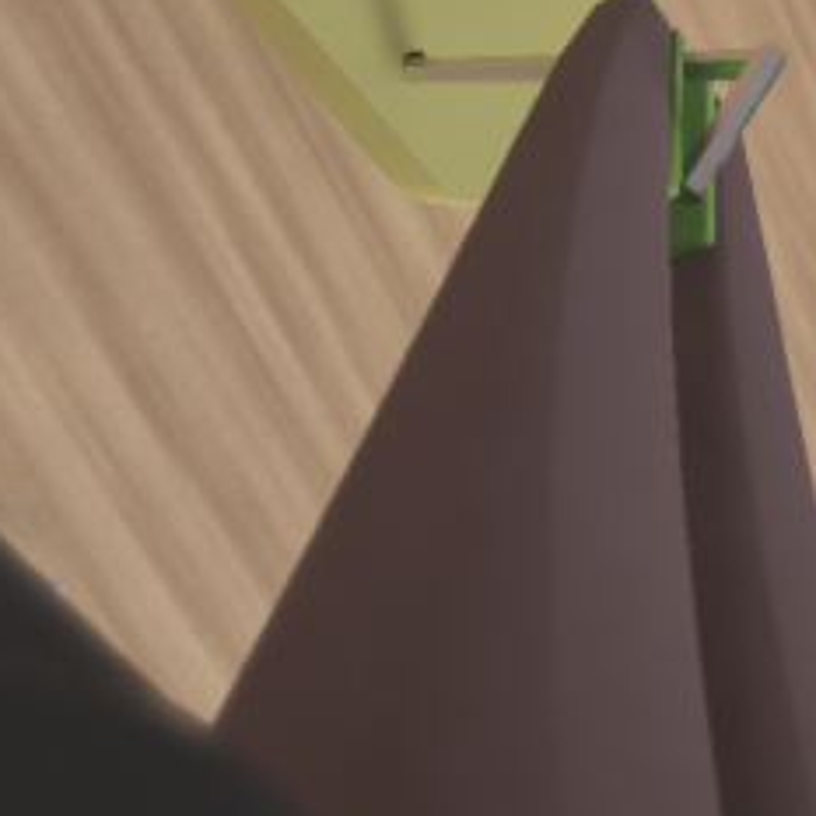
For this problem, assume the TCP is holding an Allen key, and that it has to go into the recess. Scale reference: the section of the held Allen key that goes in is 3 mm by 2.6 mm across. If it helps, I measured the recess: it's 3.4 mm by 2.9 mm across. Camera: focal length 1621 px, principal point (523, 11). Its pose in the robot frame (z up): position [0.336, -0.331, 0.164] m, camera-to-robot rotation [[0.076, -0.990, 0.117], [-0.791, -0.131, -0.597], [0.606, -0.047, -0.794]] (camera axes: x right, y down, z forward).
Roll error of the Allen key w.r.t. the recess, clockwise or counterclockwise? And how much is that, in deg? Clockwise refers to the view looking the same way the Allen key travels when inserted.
Unclear from this view: somewhere between 14 deg clockwise and 23 deg counterclockwise. A closer look or another angle would help.
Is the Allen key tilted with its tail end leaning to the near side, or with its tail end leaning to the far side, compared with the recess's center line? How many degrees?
far side, 10 deg
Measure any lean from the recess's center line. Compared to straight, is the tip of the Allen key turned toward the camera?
Yes
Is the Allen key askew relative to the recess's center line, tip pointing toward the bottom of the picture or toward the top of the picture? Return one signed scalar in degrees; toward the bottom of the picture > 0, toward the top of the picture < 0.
-1
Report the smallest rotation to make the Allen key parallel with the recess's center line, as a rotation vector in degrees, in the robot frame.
[-10, -1, 0]
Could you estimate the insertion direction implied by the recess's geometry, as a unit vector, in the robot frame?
[0.00, 0.00, -1.00]
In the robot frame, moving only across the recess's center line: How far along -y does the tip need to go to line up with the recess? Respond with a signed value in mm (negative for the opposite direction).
1.0
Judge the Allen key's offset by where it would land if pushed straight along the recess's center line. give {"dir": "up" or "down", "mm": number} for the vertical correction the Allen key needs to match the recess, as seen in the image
{"dir": "up", "mm": 1.1}
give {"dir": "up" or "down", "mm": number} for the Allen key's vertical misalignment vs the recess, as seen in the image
{"dir": "down", "mm": 1.1}
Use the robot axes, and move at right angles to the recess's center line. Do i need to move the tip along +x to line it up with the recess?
yes
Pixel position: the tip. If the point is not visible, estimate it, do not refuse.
(408, 71)
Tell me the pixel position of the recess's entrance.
(415, 62)
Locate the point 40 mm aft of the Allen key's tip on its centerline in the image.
(694, 66)
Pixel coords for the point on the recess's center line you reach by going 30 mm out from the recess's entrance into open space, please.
(584, 55)
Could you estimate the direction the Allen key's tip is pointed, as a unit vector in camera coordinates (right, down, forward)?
[-0.73, 0.04, 0.68]
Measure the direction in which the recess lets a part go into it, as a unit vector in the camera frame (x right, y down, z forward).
[-0.61, 0.05, 0.79]
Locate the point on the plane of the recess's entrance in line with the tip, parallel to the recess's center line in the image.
(407, 71)
